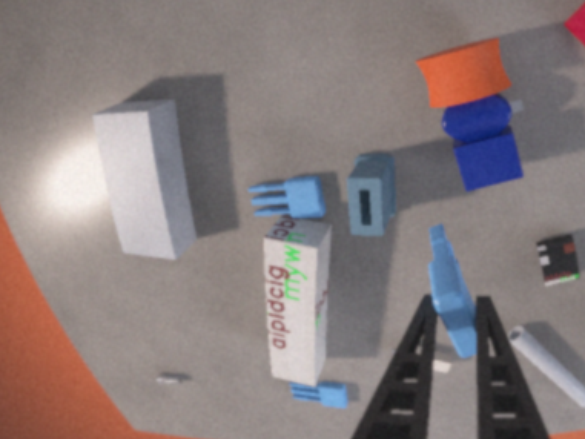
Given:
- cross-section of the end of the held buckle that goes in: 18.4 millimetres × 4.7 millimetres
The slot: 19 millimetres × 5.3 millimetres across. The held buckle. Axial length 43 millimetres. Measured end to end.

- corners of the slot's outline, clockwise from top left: (358, 189), (369, 189), (372, 225), (361, 225)
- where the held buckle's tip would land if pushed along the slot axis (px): (449, 181)
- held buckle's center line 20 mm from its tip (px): (451, 279)
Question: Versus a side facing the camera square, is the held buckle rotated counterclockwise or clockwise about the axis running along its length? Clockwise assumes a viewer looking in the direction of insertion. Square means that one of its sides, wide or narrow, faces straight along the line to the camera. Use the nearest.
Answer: counterclockwise
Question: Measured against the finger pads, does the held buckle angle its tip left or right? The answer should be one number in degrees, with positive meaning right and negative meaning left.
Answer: -8
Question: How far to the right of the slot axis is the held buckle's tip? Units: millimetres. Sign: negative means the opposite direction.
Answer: 34.0
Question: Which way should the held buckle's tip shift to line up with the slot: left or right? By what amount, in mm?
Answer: 34.0 mm left
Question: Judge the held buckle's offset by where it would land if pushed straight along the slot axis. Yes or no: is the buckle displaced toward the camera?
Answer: Yes
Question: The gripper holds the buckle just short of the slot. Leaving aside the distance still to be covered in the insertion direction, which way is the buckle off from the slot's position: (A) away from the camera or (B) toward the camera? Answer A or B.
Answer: B
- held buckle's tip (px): (444, 245)
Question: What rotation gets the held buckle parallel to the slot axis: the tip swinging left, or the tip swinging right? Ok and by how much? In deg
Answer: 8 deg right
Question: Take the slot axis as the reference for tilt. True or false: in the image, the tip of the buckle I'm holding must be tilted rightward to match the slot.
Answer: True
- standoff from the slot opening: 59.4 mm
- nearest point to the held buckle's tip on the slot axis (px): (333, 276)
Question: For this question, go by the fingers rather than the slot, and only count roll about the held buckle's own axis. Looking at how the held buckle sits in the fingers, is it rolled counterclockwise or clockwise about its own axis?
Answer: counterclockwise
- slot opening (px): (365, 207)
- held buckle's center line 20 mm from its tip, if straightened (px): (441, 279)
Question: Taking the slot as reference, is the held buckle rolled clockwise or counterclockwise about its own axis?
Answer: counterclockwise
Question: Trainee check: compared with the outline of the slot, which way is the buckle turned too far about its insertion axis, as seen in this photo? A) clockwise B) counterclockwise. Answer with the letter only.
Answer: B
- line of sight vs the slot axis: 28 deg
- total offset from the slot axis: 42.5 mm
